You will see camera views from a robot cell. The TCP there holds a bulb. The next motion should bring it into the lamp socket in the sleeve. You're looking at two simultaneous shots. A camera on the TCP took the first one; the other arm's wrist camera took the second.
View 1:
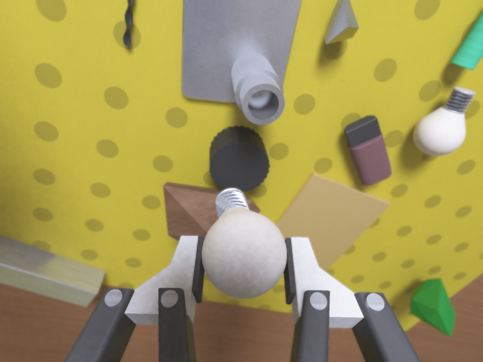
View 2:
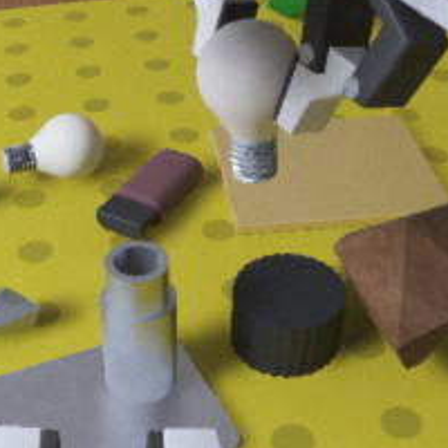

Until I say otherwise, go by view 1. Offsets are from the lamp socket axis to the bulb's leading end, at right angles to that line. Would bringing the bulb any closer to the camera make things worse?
No
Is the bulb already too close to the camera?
No
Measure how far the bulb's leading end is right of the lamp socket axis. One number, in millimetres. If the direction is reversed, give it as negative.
-20.7
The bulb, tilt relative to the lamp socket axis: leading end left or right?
left
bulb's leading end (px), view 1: (230, 199)
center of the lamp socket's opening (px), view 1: (263, 105)
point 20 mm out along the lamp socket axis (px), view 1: (271, 125)
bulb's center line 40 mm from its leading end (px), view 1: (253, 287)
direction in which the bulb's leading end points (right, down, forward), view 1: [-0.19, -0.57, 0.80]
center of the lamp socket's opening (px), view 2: (136, 260)
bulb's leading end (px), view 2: (255, 172)
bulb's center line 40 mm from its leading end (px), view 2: (248, 25)
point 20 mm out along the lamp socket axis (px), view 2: (134, 201)
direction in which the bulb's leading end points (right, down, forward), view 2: [0.12, 0.83, 0.55]
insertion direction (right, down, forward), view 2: [0.06, 0.78, 0.62]
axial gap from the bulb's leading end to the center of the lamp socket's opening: 28.1 mm
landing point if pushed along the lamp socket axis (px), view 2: (250, 258)
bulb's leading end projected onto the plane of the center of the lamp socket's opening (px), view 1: (227, 161)
